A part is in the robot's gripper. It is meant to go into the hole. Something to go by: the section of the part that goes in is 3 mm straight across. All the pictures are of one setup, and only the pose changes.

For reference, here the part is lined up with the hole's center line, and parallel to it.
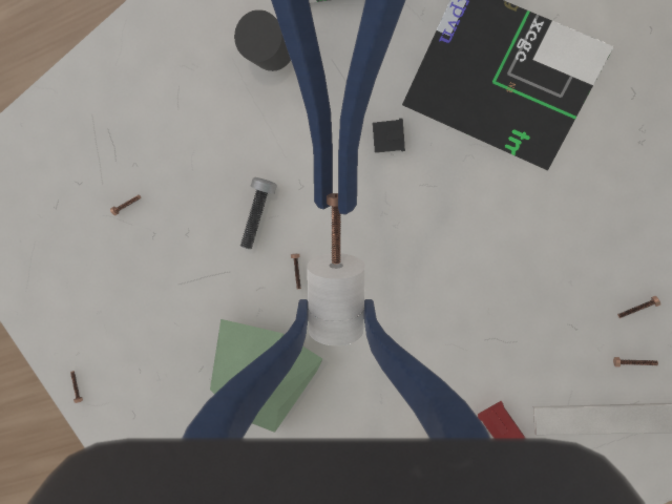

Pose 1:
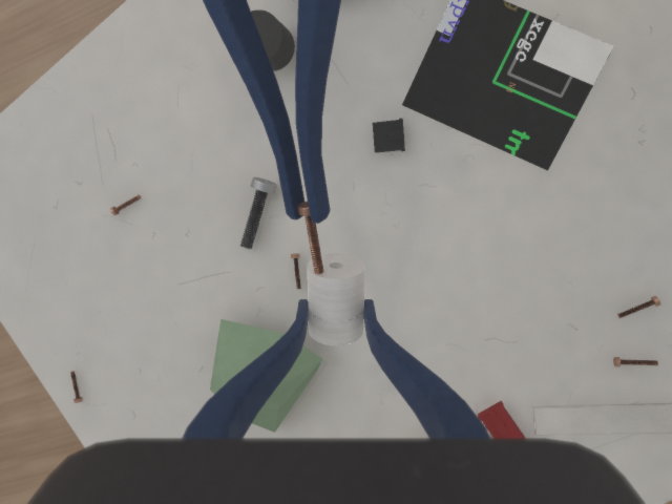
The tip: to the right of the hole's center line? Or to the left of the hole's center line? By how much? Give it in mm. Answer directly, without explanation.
Left, 5.1 mm

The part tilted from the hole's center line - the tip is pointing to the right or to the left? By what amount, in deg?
Right, 8°
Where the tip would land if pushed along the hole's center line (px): x=319, y=277
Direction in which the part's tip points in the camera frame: [0.14, 0.89, 0.43]

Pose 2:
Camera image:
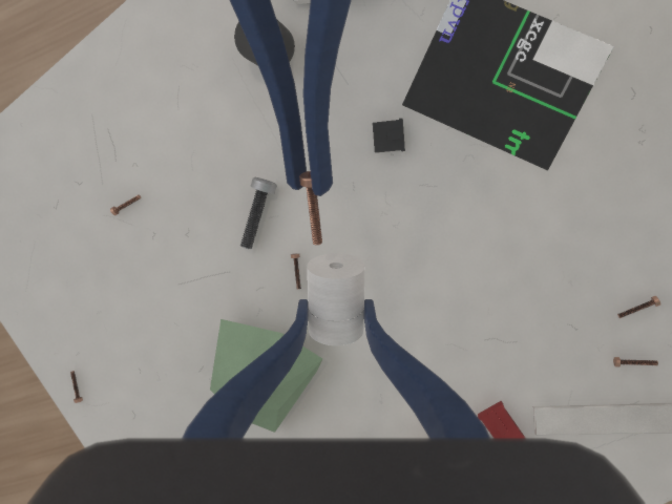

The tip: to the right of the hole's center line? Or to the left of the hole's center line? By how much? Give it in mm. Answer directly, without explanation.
Left, 5.5 mm

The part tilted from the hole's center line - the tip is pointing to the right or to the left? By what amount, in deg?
Right, 5°
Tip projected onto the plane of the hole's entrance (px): x=318, y=275
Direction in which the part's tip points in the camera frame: [0.08, 0.83, 0.55]

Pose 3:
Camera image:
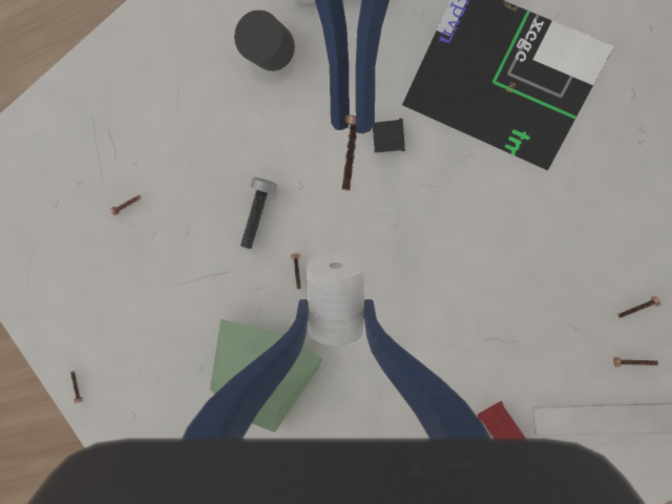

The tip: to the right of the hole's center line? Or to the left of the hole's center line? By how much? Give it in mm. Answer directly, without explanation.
Right, 2.9 mm

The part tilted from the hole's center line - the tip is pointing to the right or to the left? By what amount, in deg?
Left, 7°
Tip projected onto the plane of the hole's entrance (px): x=345, y=260
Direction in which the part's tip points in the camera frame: [-0.12, 0.96, 0.25]

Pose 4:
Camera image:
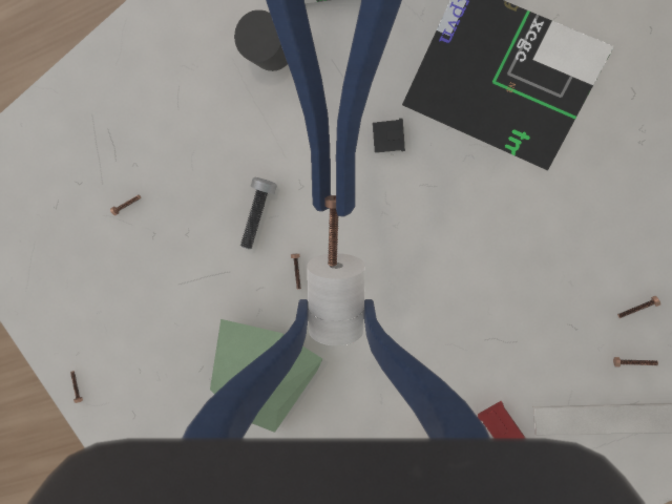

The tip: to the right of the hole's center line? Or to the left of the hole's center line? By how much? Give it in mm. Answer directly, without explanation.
Left, 1.2 mm

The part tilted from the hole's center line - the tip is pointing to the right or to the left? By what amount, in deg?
Left, 2°
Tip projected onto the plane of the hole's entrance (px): x=332, y=264
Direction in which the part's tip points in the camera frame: [-0.03, 0.91, 0.42]

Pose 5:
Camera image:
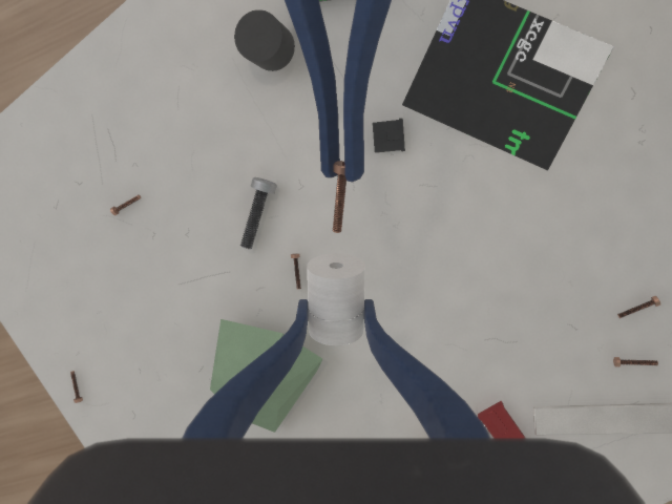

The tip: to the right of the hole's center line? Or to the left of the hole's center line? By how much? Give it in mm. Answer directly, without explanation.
Right, 0.3 mm

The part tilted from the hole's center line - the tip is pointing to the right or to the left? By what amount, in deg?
Left, 5°
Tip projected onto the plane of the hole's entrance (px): x=336, y=261
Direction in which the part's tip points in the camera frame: [-0.09, 0.88, 0.47]

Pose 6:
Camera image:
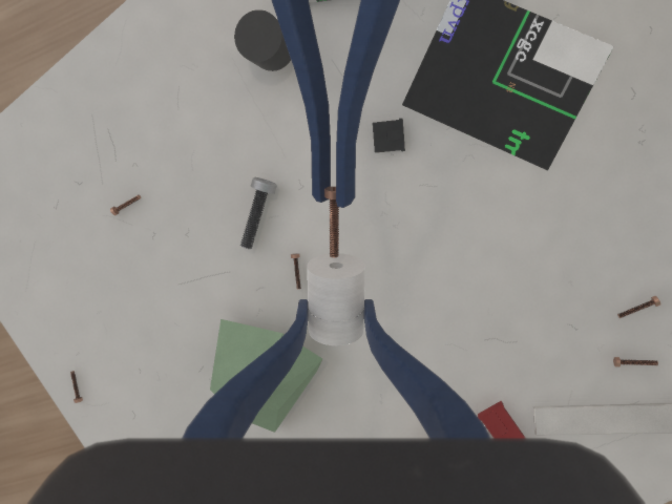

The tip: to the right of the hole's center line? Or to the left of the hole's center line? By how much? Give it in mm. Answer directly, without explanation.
Left, 0.6 mm

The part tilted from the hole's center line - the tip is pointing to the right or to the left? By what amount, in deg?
0°
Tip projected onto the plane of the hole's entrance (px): x=334, y=265
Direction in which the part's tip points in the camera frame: [0.00, 0.91, 0.42]

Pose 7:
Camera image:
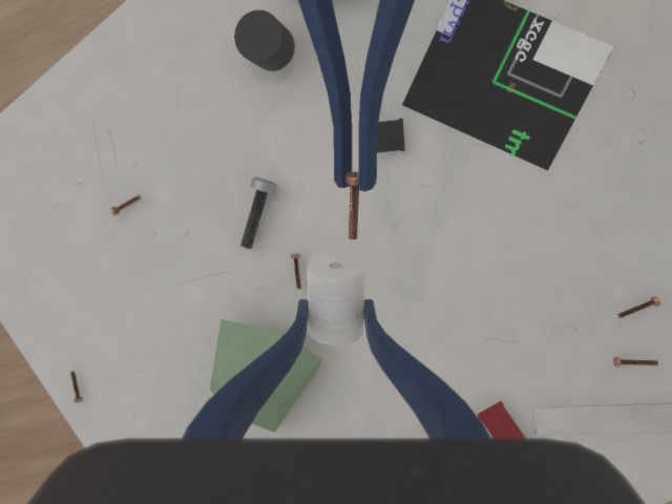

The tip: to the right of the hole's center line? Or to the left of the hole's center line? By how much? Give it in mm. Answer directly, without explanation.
Right, 5.2 mm

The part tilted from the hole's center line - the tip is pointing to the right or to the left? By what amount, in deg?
Left, 1°
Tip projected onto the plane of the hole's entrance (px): x=352, y=255
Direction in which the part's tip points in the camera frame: [-0.02, 0.86, 0.51]
